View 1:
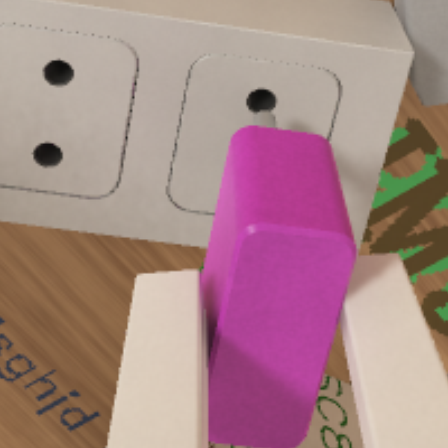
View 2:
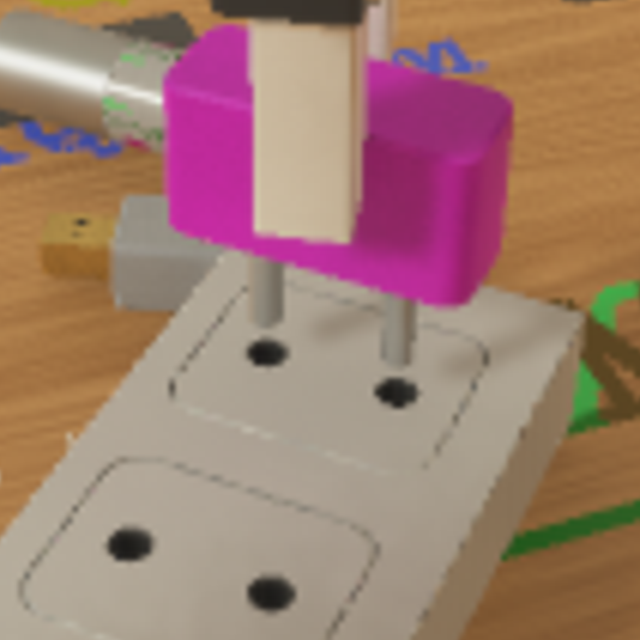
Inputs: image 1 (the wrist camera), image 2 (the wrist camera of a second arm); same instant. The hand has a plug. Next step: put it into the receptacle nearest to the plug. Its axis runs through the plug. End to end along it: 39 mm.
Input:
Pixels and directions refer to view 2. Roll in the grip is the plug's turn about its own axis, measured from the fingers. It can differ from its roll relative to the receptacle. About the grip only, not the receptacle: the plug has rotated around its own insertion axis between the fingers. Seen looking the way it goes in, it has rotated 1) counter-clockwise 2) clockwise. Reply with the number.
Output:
2
